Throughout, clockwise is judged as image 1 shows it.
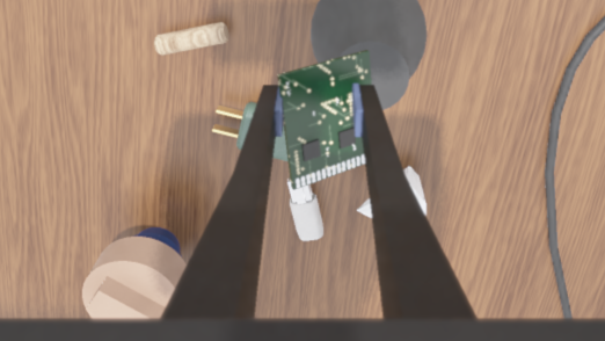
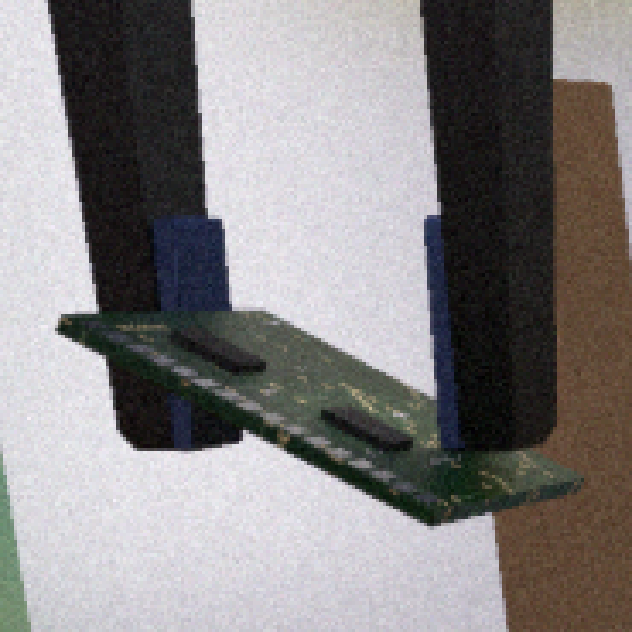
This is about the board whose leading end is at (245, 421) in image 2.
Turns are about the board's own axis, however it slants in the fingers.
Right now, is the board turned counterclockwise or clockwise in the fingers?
counterclockwise
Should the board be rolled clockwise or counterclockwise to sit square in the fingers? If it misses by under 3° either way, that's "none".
clockwise
